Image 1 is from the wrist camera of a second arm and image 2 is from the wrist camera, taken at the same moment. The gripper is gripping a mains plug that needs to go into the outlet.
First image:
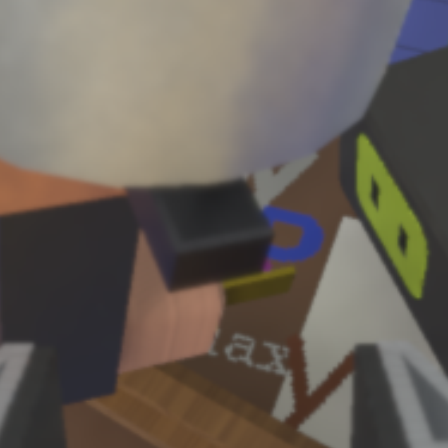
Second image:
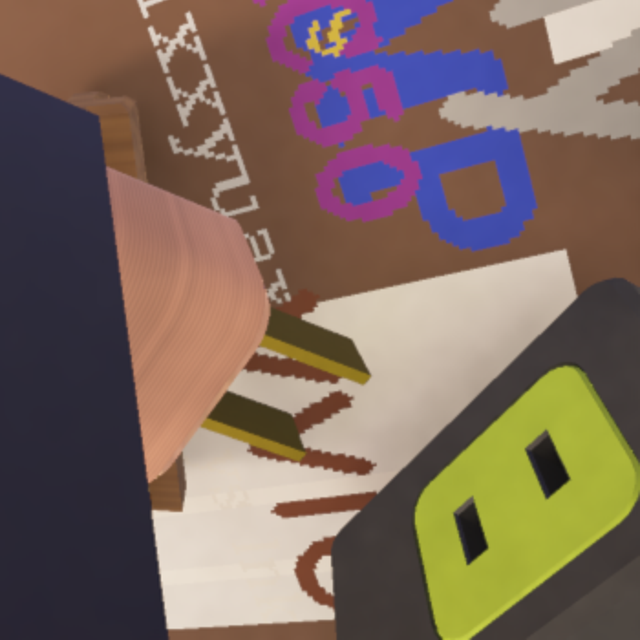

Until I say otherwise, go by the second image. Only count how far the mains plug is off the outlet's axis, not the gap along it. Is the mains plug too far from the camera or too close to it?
Too close to the camera, by 1.1 mm.

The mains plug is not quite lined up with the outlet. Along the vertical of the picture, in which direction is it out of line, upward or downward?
Downward

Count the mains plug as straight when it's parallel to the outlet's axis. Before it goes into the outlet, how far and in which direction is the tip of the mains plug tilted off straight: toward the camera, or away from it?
14° away from the camera

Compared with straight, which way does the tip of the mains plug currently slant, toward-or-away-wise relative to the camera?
Away from the camera

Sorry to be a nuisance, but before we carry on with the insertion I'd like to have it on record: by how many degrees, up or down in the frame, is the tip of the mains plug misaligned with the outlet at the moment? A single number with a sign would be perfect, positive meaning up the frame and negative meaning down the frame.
+9°
